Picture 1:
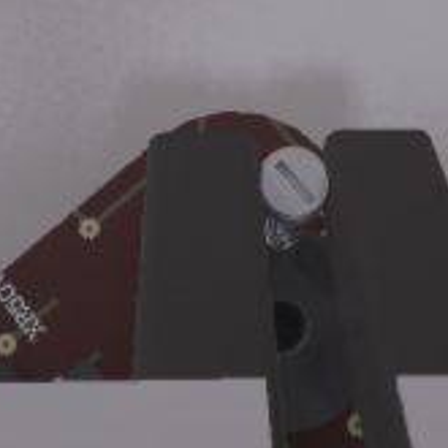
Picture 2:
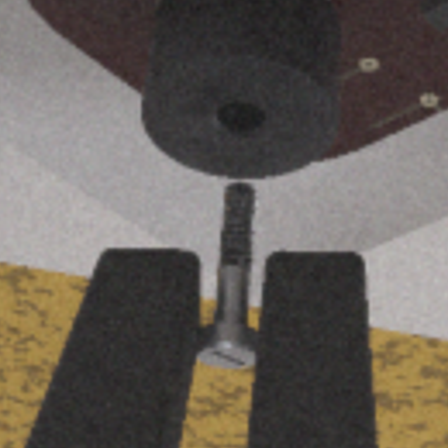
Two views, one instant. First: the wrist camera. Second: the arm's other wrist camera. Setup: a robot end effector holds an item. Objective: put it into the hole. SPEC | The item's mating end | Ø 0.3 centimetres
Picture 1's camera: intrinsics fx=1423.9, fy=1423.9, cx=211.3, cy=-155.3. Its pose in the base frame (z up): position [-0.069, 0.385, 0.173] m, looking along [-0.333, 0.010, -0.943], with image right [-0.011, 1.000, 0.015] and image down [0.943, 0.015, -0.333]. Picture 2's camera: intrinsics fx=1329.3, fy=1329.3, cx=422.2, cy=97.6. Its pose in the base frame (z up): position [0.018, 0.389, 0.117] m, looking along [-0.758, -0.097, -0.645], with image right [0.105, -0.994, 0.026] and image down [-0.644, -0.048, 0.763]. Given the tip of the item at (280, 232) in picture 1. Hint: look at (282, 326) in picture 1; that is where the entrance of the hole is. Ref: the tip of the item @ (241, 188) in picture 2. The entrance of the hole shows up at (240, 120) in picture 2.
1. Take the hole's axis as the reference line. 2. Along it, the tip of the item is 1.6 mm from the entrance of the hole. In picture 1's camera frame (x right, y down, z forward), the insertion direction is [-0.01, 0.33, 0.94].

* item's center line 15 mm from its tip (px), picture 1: (294, 184)
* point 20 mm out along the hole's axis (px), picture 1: (299, 322)
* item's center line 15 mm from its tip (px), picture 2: (228, 349)
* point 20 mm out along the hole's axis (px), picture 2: (224, 324)
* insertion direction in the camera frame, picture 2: [-0.03, -0.76, 0.65]
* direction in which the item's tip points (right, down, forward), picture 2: [0.00, -0.86, 0.51]
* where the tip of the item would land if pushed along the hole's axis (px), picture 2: (242, 174)
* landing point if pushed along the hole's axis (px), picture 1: (279, 233)

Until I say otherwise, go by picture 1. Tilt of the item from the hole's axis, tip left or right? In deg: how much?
left, 1°

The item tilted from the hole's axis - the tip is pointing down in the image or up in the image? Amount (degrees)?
down, 9°

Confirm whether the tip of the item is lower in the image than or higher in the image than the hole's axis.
higher

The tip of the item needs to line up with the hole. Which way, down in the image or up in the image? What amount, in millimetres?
down, 7.6 mm

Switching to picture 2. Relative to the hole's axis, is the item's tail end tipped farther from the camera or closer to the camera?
farther

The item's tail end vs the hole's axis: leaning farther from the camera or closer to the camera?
farther
